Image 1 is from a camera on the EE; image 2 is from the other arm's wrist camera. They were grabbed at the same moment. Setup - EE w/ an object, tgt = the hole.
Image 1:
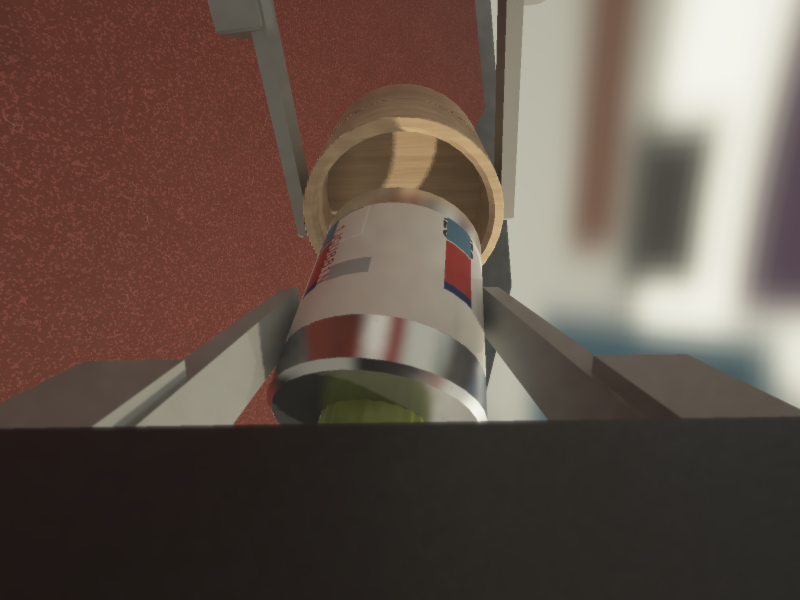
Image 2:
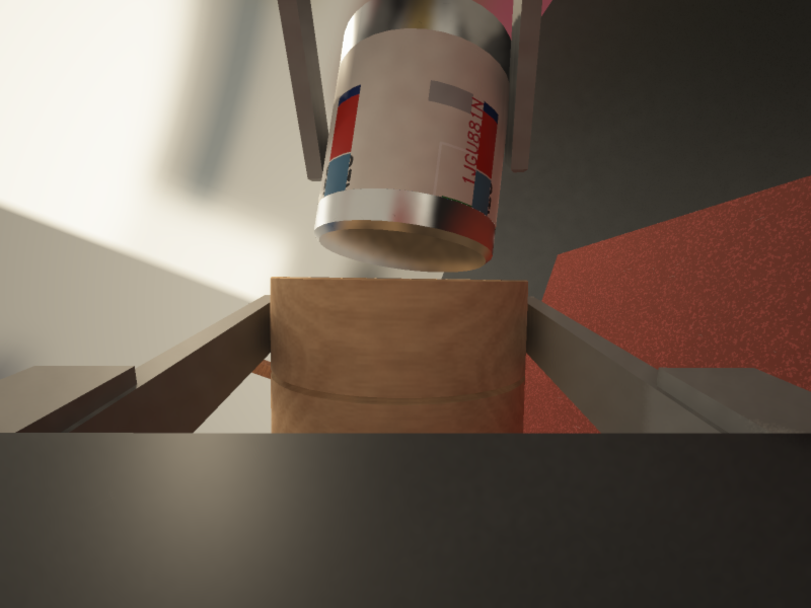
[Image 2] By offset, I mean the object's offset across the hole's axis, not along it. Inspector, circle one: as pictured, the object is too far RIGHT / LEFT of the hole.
Right
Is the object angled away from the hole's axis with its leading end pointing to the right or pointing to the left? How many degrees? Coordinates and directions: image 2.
left, 7°
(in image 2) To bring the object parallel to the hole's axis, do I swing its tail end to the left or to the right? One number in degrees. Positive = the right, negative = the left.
-7
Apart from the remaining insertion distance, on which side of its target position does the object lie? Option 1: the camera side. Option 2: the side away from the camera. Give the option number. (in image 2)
2
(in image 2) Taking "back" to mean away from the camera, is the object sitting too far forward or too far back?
too far back
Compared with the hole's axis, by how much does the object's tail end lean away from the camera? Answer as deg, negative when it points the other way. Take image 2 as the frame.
9
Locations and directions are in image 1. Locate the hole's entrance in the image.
[403, 223]
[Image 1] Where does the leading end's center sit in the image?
[403, 252]
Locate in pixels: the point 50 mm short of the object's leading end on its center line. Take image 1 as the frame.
[386, 352]
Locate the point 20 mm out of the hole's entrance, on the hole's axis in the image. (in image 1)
[402, 247]
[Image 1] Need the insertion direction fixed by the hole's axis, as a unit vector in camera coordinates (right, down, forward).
[0.01, -0.61, 0.79]
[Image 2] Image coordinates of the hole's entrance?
[400, 278]
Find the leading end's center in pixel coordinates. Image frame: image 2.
[402, 254]
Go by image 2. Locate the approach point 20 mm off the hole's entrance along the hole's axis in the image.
[400, 218]
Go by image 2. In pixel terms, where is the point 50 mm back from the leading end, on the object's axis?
[419, 121]
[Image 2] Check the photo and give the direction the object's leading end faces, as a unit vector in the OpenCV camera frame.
[-0.13, 0.99, -0.10]
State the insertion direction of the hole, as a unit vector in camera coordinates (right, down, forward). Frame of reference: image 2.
[-0.01, 1.00, 0.06]
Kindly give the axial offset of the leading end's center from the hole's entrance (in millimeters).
8.5 mm
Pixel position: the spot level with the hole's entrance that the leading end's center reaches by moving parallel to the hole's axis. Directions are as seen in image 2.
[401, 278]
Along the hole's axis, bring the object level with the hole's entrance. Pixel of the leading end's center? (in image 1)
[403, 241]
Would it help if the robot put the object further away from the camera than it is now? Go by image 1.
No
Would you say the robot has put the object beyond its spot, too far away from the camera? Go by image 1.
Yes
